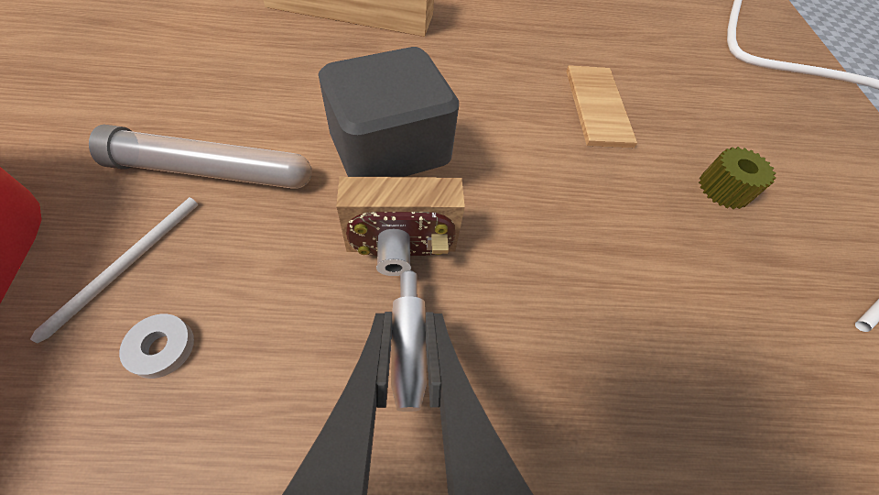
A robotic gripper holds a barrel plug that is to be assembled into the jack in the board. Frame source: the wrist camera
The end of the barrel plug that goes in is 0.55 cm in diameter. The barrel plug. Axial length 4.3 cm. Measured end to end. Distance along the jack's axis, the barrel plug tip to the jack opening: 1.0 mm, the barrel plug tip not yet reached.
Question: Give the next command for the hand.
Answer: Move the barrel plug 0.51 cm to the left and 0.18 cm nearer to the camera. Then slide it straight in.

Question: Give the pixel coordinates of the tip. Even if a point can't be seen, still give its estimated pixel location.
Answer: (408, 273)

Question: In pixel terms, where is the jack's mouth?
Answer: (393, 267)

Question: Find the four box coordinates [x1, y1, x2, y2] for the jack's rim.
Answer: [384, 263, 402, 272]

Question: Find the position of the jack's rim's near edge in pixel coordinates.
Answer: (393, 263)

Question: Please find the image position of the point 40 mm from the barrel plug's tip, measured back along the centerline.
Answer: (408, 396)

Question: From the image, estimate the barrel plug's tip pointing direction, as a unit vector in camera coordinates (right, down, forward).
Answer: [-0.03, -0.85, 0.52]

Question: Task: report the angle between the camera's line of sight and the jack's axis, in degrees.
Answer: 61 deg

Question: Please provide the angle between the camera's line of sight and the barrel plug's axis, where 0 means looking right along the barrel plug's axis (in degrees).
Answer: 62 deg

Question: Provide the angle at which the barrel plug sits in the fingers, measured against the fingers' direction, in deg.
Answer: 39 deg

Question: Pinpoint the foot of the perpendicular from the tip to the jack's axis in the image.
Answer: (393, 270)

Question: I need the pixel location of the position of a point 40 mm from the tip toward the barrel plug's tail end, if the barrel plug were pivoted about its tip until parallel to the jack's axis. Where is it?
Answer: (410, 396)

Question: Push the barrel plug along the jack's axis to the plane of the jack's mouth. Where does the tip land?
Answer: (408, 270)

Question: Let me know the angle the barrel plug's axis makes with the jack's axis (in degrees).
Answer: 1 deg
